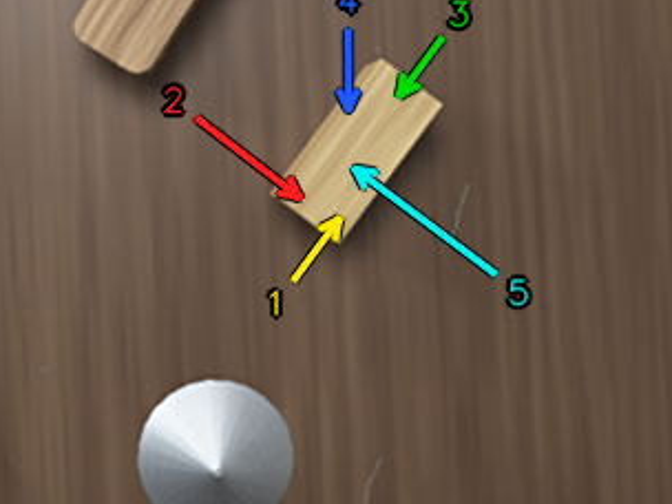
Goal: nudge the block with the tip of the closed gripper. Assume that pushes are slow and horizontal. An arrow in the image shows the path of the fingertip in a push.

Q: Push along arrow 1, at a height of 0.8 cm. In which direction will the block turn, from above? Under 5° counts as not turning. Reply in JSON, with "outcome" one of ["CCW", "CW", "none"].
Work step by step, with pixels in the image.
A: The push goes from [294, 279] to [339, 219].
In the image, it goes mostly up.
The center of mass is at [353, 151].
The push's line passes right of the center of mass.
Pushing up, right of the center of mass, turns it counterclockwise.
Answer: {"outcome": "CCW"}
